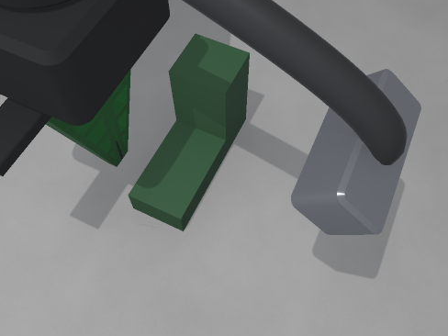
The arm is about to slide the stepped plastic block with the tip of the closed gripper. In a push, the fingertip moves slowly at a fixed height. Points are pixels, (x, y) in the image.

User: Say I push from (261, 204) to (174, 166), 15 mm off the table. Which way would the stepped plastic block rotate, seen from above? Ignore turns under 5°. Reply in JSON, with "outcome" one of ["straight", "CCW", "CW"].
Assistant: {"outcome": "CW"}
